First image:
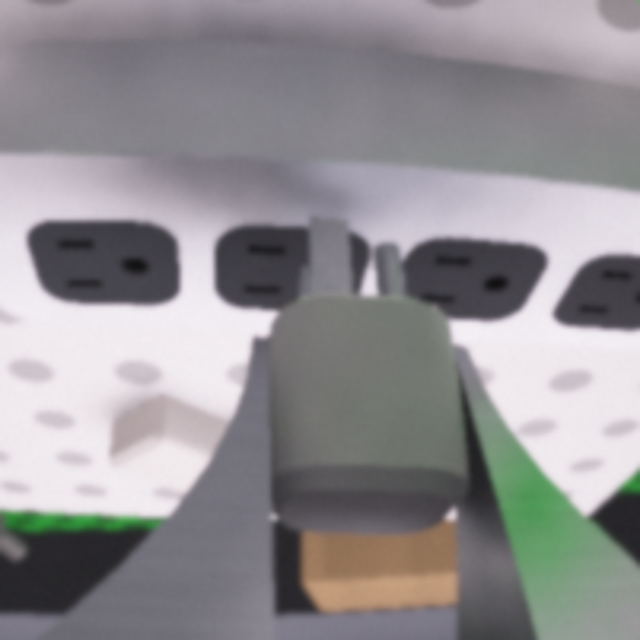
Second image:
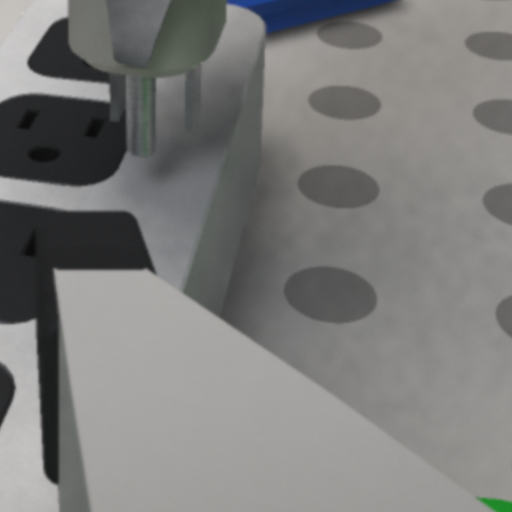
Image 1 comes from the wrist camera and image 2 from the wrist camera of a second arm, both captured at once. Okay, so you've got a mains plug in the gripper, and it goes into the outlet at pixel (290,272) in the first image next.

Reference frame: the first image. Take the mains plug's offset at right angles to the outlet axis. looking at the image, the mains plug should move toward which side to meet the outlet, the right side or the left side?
the left side
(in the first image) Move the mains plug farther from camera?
Yes
